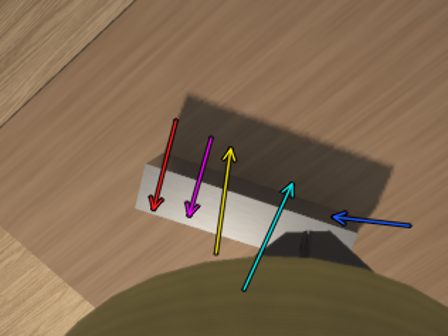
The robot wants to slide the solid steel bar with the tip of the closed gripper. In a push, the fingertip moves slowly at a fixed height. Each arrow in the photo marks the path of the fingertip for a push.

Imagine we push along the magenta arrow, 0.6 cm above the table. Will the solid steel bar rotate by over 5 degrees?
Yes
